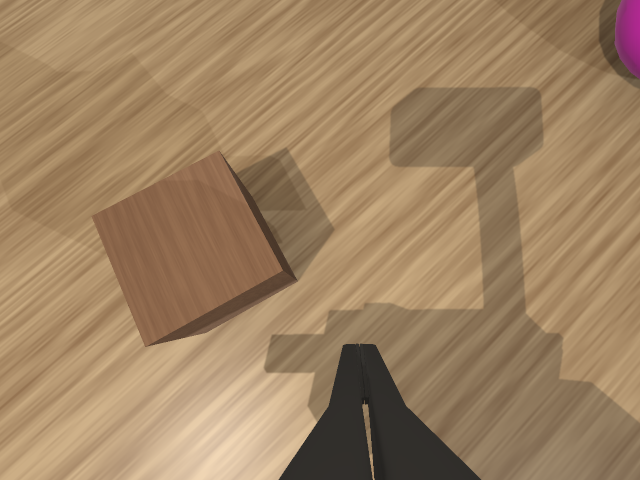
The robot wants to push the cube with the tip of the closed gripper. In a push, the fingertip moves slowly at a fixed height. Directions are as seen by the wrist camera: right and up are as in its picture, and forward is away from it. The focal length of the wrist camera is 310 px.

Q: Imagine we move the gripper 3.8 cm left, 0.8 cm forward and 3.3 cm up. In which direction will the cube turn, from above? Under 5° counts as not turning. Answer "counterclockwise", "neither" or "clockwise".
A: counterclockwise

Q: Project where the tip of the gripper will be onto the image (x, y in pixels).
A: (253, 251)
